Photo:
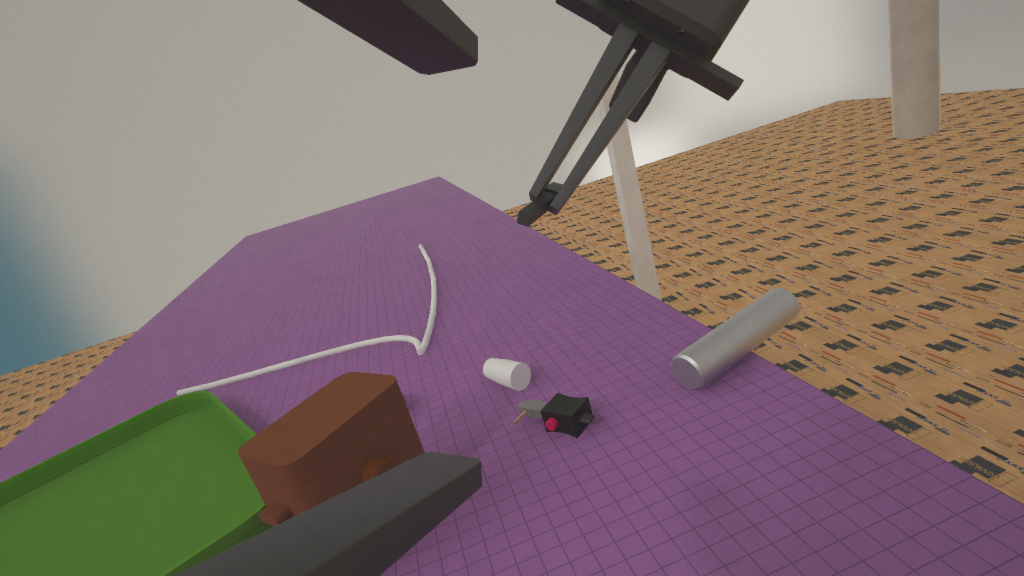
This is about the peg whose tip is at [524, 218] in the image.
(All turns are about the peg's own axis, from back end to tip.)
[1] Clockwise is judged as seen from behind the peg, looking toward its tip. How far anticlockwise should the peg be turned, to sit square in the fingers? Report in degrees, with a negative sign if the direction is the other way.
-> 16
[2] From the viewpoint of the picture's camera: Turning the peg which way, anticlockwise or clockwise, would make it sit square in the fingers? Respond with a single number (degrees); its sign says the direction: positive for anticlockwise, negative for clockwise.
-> -16
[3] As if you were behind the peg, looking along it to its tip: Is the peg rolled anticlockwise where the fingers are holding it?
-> No
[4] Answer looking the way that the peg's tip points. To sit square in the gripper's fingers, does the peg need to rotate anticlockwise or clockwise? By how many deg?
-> Anticlockwise, 16°
